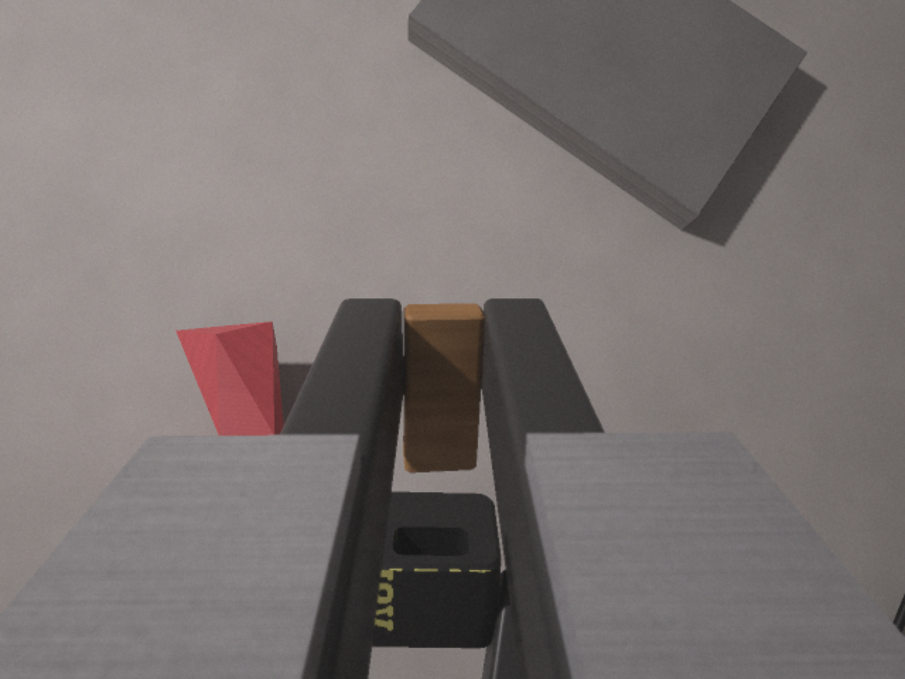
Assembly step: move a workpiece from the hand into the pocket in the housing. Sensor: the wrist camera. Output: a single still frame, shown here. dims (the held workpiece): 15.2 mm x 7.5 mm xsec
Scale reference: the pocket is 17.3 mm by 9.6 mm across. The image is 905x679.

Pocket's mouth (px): [431, 540]
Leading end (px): [439, 462]
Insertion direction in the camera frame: [-0.04, 0.93, 0.37]
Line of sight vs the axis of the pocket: 50°
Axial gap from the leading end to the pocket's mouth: 22.8 mm
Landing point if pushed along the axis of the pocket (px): [436, 548]
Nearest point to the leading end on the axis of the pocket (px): [433, 456]
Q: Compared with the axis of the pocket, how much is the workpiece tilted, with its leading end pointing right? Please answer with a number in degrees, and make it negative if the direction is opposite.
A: 0
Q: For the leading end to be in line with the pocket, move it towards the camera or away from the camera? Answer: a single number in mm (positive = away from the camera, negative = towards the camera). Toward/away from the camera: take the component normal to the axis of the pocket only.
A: 2.4
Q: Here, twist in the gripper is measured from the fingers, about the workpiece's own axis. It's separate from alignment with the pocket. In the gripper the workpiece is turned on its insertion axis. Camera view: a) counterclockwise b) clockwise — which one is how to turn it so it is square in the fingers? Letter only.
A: b
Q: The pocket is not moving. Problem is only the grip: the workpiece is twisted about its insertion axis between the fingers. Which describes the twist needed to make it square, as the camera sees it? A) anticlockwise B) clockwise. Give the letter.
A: B
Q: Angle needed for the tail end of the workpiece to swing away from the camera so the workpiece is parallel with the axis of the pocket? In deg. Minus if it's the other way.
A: 1
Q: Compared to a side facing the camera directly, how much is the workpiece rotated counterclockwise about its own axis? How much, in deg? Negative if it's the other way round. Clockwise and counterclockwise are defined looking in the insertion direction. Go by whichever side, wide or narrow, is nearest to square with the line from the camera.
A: 7
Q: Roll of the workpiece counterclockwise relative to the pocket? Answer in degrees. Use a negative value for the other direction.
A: 7
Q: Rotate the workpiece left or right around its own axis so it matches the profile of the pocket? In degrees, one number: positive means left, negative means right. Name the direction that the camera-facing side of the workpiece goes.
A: 7
